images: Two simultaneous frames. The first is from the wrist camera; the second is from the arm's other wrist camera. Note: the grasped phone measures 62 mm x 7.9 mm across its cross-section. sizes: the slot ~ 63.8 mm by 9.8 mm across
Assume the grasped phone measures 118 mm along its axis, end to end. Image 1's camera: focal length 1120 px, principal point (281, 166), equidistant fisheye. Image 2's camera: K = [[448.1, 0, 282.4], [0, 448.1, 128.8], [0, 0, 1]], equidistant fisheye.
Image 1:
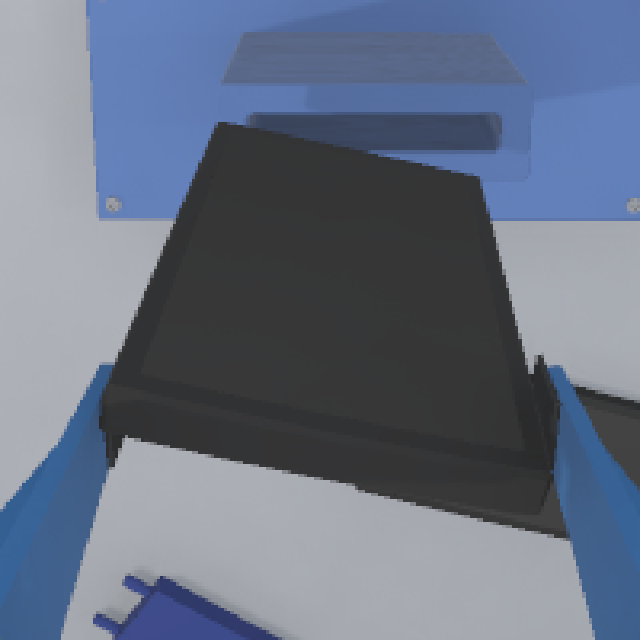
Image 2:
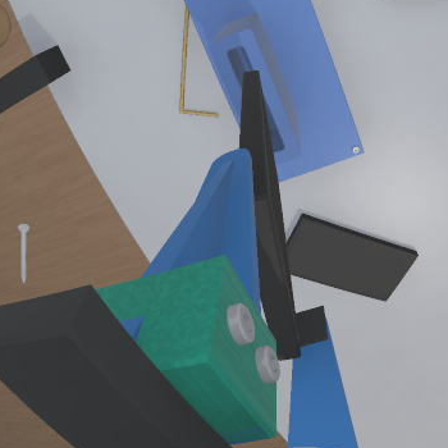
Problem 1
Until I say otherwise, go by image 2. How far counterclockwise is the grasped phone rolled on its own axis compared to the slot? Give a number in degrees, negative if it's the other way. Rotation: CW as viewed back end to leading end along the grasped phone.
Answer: -12

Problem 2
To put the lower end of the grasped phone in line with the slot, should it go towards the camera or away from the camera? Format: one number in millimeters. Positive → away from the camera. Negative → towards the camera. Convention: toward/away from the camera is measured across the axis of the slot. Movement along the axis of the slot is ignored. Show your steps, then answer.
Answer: Image 2: leading end at (261, 129), slot at (256, 102)
Image 1: leading end at (346, 163), slot at (375, 133)
Let g be the gap along the axis, d the offset away from image 2's camera, and s the offset to the right in image 2
s ≈ 4.1 mm
In image 2 it looks 13.3 mm out along the axis: 0.31 g + 0.95 d - 0.03 s = 13.3
In image 1 it looks 5.9 mm out along the axis: 0.27 g - 0.57 d + 0.78 s = 5.9
Solving: g = 23.6 mm, d = 6.4 mm
Answer: -6.4

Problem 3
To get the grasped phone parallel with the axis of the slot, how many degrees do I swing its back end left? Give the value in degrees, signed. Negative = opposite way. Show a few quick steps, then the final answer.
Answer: Leading end at (261, 129)
50 mm back along its center line: (264, 176)
If it were straight, that would be at (257, 175)
The difference has a component of 7.2 px right
At about 2.49 px/mm, that's 7.2 / 2.49 = 2.9 mm
Its back end leans asin(2.9 / 50) = 3° that way, so its leading end points left
Answer: 3

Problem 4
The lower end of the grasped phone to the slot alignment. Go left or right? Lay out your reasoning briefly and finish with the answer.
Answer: Leading end at (261, 129), slot at (256, 102)
Gap along the axis ≈ 23.8 mm
Pushed straight in, it lands at (262, 113)
Its miss has a component of 7.4 px right
Scale that way ≈ 1.82 px/mm
Offset = 7.4 / 1.82 = 4.1 mm
Answer: Left

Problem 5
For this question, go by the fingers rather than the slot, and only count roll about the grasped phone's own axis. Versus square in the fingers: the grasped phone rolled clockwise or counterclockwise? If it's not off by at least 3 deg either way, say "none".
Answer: Clockwise
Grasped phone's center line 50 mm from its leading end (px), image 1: (341, 252)
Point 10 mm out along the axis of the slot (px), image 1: (376, 144)
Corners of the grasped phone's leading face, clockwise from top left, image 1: (220, 123), (476, 178), (469, 202), (215, 147)
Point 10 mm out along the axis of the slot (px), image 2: (255, 108)
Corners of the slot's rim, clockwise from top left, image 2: (225, 52), (242, 45), (285, 149), (269, 154)
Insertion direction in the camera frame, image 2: [-0.01, -0.37, 0.93]
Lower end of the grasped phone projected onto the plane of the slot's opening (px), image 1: (345, 135)
